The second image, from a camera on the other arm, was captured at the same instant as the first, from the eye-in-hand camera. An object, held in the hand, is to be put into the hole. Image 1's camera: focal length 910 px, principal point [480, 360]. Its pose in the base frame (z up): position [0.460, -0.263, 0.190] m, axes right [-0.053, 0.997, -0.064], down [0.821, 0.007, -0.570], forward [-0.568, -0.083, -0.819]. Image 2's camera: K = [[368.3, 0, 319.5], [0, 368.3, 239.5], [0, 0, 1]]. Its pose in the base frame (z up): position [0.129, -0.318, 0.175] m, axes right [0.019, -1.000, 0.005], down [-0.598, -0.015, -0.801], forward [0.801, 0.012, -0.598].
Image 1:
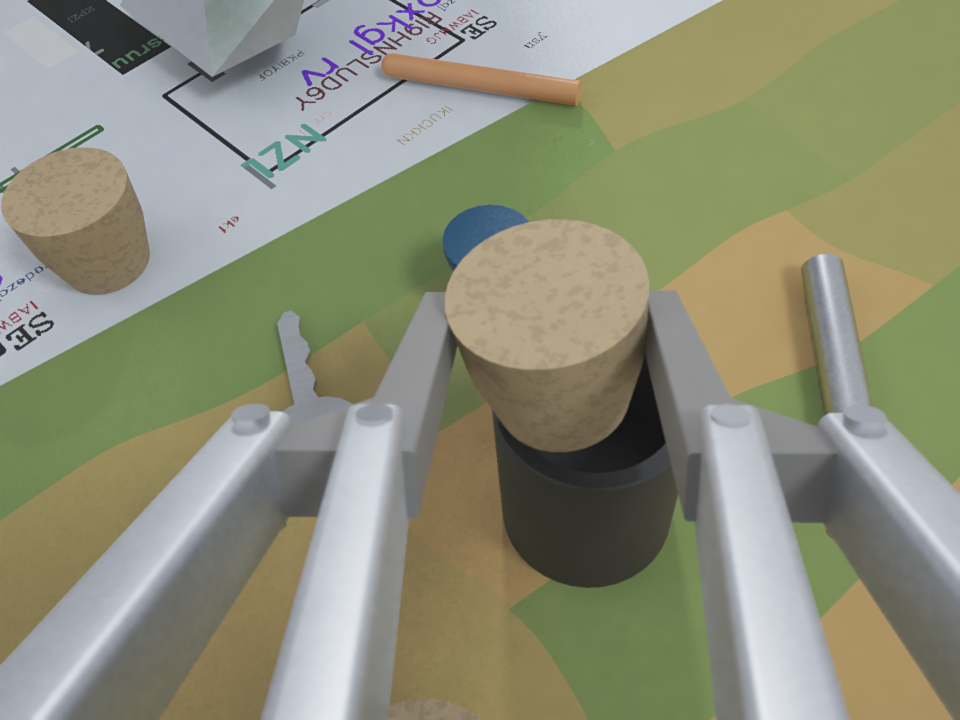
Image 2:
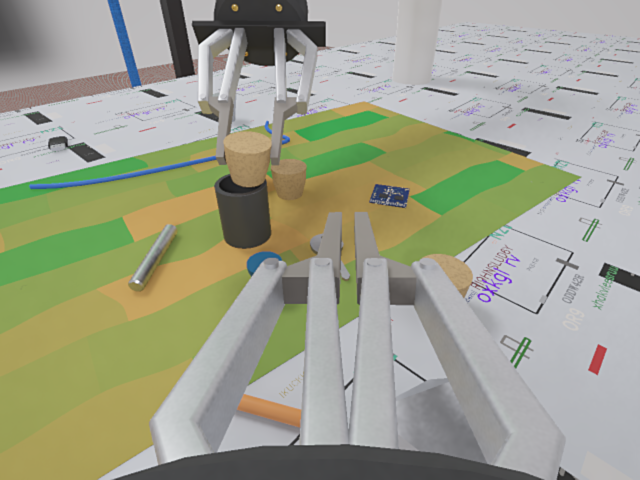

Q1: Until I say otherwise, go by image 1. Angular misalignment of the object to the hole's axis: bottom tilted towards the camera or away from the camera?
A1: towards
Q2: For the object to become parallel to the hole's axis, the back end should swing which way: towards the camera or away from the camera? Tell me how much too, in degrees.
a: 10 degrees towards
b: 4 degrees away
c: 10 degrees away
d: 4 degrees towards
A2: d
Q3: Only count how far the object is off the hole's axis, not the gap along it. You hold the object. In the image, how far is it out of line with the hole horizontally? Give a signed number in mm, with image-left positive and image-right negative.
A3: +5.7 mm
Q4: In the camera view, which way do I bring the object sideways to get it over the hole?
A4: To the right
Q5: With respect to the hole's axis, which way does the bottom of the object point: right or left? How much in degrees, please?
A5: 6 degrees right
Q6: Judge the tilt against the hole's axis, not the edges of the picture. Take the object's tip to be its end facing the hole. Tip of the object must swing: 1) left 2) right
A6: 1
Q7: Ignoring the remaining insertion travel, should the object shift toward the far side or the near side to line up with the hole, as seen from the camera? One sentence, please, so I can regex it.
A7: It should shift toward the far side.
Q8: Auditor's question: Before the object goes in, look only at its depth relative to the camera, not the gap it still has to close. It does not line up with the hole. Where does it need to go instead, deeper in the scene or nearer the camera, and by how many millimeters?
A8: Deeper in the scene, 2.3 mm
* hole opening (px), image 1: [593, 397]
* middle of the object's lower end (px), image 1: [562, 396]
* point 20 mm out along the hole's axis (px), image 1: [598, 333]
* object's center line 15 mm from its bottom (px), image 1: [554, 343]
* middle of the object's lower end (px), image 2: [248, 177]
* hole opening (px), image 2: [240, 183]
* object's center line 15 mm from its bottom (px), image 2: [248, 159]
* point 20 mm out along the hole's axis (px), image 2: [237, 157]
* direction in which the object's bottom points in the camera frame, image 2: [-0.11, 0.75, 0.65]
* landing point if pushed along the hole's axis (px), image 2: [249, 181]
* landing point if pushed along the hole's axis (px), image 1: [562, 406]
